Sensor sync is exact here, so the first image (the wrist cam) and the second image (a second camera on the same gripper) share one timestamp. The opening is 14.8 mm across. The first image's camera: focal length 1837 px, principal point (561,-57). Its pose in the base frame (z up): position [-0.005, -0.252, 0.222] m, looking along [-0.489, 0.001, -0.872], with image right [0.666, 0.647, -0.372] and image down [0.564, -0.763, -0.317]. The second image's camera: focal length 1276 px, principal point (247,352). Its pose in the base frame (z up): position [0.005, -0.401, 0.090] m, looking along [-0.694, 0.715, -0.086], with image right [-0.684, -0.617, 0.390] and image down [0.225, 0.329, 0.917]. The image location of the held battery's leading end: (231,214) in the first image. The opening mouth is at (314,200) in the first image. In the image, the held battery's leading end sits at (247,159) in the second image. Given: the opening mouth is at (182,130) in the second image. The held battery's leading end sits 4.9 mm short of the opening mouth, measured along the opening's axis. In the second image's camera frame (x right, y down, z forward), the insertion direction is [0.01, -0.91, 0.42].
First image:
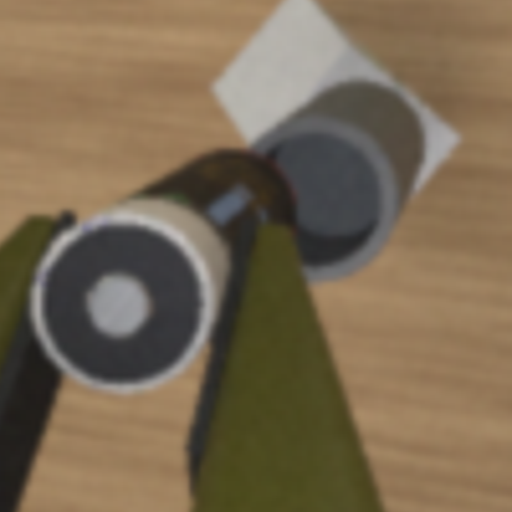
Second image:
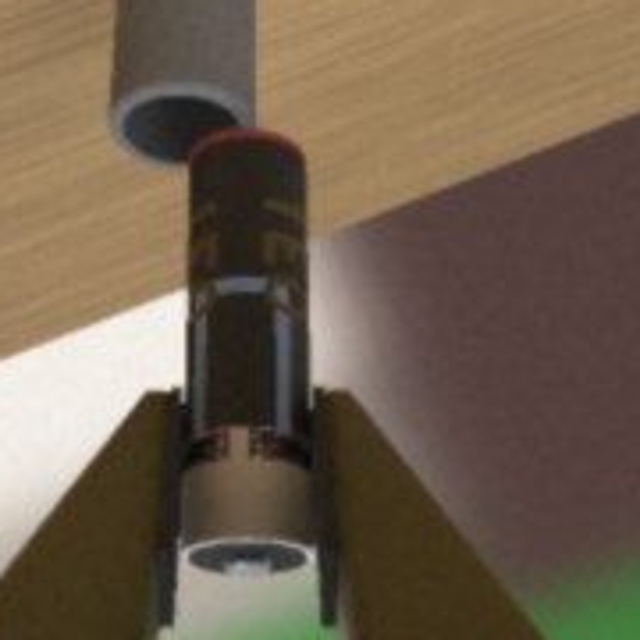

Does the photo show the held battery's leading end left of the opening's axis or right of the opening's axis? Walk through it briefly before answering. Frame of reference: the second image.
Tip at (247,159), opening at (182,130)
Gap along the axis ≈ 4.9 mm
Pushed straight in, it lands at (248,126)
Its miss has a component of 65.8 px right
Scale that way ≈ 8.06 px/mm
Offset = 65.8 / 8.06 = 8.2 mm
So: right
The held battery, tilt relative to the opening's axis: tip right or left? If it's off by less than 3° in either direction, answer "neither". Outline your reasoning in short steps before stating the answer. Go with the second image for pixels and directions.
Tip at (247,159)
50 mm back along its center line: (247,560)
If it were straight, that would be at (243,558)
The difference has a component of 4.0 px right
At about 9.44 px/mm, that's 4.0 / 9.44 = 0.4 mm
Its tail end leans asin(0.4 / 50) = 0° that way
So: neither
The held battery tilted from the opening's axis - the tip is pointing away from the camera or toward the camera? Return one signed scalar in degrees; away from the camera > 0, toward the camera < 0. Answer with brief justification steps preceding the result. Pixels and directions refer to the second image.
Tip at (247,159)
50 mm back along its center line: (247,560)
If it were straight, that would be at (243,558)
The difference has a component of 1.3 px away from the camera
At about 2.58 px/mm, that's 1.3 / 2.58 = 0.5 mm
Its tail end leans asin(0.5 / 50) = 1° that way, so its tip points toward the camera
So: -1
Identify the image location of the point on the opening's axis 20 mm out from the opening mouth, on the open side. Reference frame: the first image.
(290,229)
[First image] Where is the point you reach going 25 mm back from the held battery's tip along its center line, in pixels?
(184,252)
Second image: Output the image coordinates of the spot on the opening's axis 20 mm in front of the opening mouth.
(177,272)
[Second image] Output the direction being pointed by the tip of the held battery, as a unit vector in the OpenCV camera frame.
[0.00, -0.91, 0.41]
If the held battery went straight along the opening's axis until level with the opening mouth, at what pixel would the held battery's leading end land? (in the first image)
(238,207)
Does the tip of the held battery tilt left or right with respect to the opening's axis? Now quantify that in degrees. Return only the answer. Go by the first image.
0°
